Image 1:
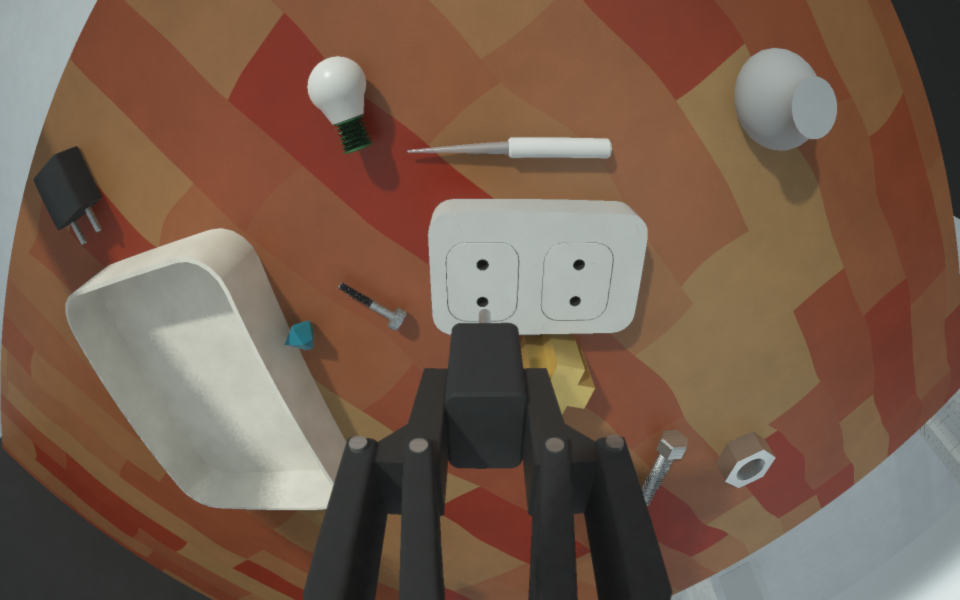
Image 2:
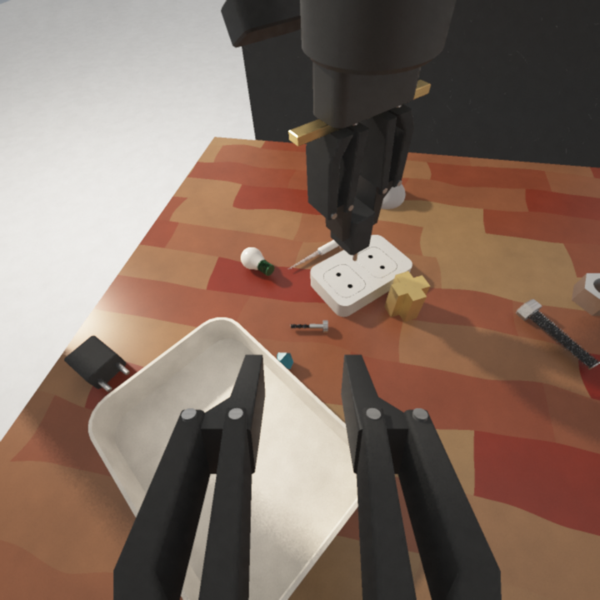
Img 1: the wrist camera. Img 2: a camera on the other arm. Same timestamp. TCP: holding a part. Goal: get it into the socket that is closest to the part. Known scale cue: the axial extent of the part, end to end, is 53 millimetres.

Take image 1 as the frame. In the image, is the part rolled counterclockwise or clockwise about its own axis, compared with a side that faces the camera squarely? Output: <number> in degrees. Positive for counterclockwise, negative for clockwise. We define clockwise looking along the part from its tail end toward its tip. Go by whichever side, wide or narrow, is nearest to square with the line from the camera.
-1
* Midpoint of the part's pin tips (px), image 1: (484, 334)
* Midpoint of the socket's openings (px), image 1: (482, 283)
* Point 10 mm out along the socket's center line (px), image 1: (482, 294)
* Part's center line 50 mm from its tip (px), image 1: (485, 428)
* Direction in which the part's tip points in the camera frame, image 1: [0.00, -0.48, 0.88]
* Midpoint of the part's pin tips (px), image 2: (348, 253)
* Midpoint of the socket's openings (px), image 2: (344, 280)
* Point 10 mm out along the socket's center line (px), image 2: (345, 274)
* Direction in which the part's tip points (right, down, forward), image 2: [0.05, 0.58, 0.81]
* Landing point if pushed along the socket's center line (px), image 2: (344, 280)
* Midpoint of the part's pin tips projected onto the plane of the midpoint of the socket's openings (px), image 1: (482, 285)

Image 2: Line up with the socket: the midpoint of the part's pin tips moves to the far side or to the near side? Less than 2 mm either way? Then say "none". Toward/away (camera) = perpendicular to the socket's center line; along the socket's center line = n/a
none
